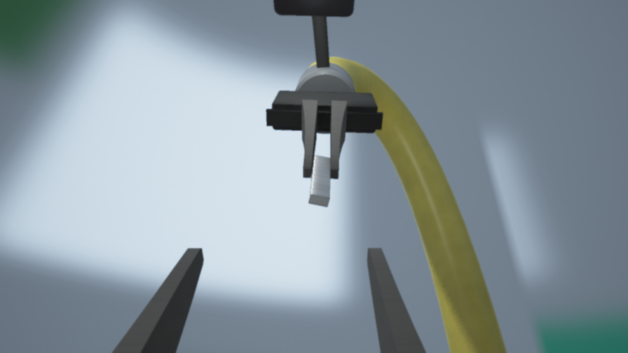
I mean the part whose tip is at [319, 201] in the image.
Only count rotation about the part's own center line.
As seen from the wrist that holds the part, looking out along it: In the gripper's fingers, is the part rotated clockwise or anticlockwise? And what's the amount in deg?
anticlockwise, 11 degrees
